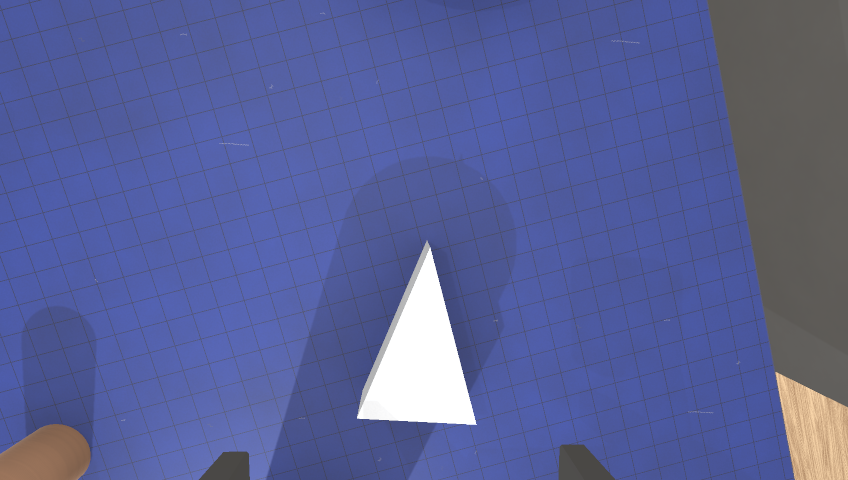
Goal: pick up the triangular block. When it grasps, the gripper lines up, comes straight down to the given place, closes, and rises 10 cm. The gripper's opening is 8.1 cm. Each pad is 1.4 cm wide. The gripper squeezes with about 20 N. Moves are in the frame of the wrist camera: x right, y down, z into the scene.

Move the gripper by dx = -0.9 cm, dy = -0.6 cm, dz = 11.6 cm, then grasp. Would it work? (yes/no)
yes

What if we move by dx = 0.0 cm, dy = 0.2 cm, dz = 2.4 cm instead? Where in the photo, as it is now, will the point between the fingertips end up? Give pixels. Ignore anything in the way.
(409, 438)

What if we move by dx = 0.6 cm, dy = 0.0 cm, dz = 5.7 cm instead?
(427, 397)
